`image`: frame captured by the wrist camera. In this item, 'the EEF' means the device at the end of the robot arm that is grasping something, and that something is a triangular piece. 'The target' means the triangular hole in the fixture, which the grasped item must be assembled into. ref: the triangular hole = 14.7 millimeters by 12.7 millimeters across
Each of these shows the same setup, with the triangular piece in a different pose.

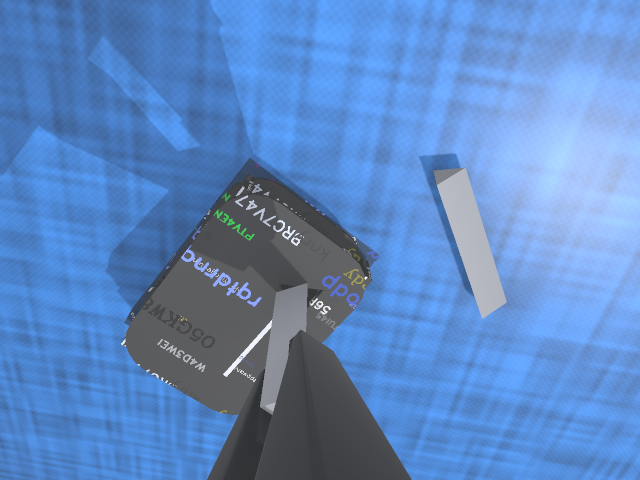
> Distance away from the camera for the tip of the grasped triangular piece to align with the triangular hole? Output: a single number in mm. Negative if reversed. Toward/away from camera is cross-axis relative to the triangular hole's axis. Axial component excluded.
1.1
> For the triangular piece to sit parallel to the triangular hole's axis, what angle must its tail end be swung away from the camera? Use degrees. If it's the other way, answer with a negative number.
0.0
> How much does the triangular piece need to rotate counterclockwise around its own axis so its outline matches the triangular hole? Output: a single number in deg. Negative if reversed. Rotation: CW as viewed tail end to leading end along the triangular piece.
-27.5
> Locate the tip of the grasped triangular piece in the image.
x=295, y=295
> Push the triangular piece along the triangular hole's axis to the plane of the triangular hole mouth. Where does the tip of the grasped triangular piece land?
x=295, y=295
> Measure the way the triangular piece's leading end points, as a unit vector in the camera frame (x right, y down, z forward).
[0.00, -0.41, 0.91]

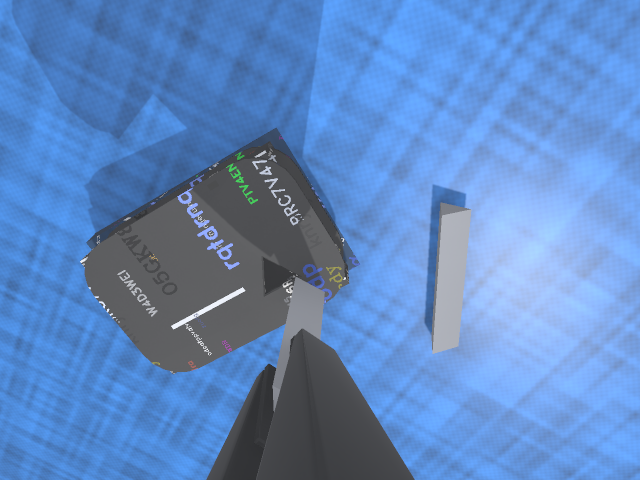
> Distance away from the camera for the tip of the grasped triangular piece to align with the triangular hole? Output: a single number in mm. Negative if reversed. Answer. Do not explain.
-2.7
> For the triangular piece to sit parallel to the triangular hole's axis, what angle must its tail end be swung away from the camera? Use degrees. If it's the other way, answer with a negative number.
-2.2
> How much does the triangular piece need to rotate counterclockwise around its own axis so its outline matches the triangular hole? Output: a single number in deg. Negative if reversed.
0.7
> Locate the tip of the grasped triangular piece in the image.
x=305, y=291
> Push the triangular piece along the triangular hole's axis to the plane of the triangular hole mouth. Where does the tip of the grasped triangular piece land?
x=305, y=287
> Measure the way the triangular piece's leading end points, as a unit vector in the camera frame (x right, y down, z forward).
[0.06, -0.41, 0.91]

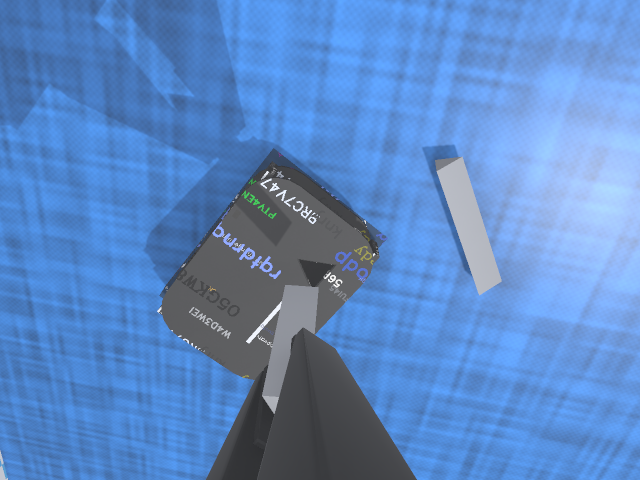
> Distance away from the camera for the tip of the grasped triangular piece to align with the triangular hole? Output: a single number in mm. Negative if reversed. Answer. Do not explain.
3.3
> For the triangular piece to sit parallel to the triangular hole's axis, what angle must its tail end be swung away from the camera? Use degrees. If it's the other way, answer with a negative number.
-1.5
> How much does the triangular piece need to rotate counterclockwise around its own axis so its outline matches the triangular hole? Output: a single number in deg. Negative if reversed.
-5.2
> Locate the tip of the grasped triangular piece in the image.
x=301, y=294
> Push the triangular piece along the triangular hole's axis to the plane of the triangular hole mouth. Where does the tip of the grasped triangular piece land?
x=305, y=263
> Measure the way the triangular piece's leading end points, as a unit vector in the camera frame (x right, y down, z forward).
[0.04, -0.41, 0.91]

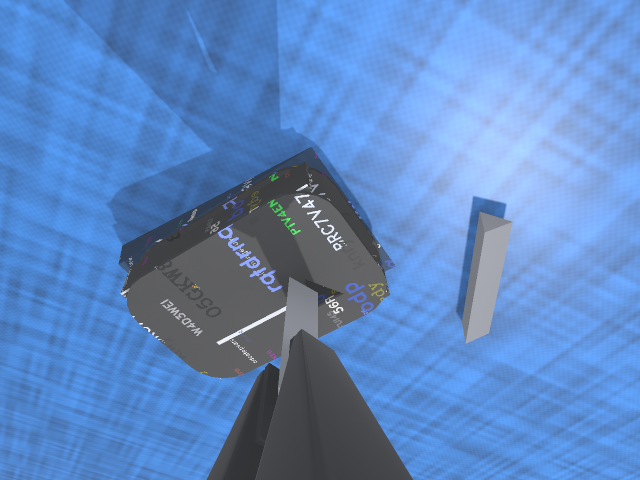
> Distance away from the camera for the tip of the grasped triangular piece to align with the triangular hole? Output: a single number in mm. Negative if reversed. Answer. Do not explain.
3.5
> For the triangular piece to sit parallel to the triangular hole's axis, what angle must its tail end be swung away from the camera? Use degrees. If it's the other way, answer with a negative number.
11.4
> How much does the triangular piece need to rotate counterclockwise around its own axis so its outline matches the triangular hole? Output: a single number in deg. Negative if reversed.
5.6
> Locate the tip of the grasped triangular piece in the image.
x=298, y=291
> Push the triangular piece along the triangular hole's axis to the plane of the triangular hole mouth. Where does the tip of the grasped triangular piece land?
x=298, y=289
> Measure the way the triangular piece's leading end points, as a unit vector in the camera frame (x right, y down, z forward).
[0.00, -0.41, 0.91]

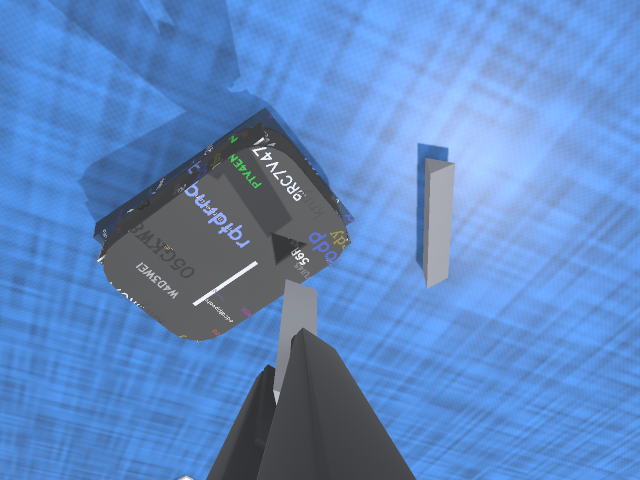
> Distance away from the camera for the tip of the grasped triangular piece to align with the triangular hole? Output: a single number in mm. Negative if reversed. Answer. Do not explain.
-4.1
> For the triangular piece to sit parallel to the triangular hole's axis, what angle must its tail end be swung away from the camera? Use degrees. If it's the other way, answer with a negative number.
9.9
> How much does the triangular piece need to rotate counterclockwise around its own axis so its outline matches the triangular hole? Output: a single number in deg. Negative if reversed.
-2.2
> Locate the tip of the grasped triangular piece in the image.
x=298, y=292
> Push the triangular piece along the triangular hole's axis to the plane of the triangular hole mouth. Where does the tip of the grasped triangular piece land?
x=291, y=255
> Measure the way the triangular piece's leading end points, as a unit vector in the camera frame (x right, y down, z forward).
[0.00, -0.41, 0.91]

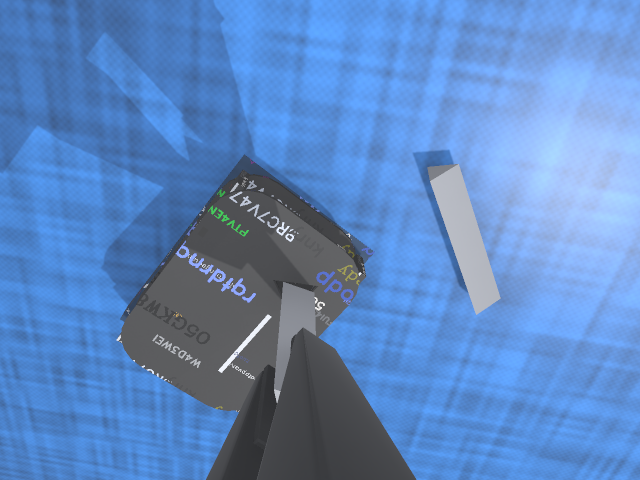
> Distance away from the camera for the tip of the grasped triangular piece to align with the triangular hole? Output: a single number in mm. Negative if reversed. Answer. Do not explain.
0.6
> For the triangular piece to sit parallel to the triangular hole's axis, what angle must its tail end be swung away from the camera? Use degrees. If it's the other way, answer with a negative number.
1.4
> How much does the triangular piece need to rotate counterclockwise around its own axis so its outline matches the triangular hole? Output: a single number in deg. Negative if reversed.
13.2
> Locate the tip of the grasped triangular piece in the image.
x=295, y=295
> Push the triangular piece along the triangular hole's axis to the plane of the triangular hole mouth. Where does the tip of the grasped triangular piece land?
x=295, y=293
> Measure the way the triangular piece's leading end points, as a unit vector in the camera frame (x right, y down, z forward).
[-0.02, -0.39, 0.92]

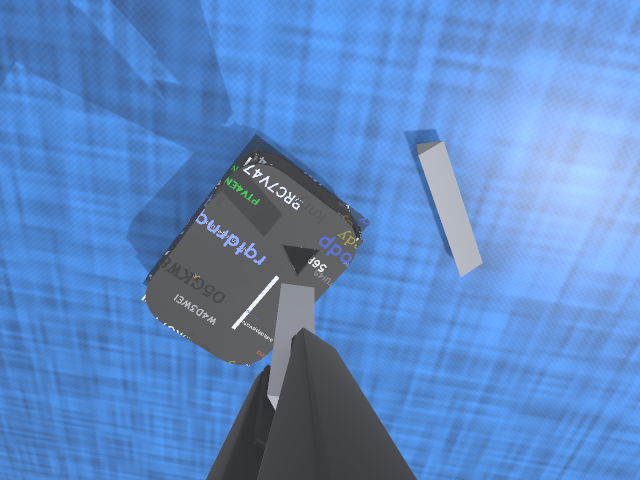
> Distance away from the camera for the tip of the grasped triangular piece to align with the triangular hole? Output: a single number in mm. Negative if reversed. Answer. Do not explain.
0.0
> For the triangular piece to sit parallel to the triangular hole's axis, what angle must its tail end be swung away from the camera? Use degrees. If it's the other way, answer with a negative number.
0.0
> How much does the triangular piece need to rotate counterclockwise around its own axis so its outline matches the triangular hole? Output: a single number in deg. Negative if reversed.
0.0
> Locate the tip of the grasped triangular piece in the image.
x=296, y=293
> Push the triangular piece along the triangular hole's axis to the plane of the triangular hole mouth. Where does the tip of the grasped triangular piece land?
x=299, y=257
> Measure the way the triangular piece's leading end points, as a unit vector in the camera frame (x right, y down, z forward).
[0.00, -0.41, 0.91]

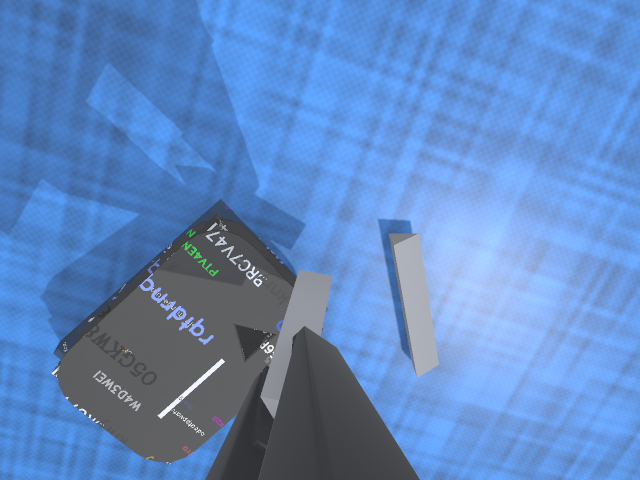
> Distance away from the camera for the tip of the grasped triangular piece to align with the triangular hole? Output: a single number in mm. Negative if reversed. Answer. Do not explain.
18.8
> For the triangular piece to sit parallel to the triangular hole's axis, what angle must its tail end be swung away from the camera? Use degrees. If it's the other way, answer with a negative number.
-12.3
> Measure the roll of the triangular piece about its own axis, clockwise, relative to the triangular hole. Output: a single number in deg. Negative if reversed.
-10.7
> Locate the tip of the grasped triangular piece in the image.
x=314, y=280
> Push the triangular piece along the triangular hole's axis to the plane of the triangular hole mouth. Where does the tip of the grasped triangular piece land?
x=313, y=277
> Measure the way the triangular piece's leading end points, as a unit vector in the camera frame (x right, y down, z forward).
[0.14, -0.51, 0.85]
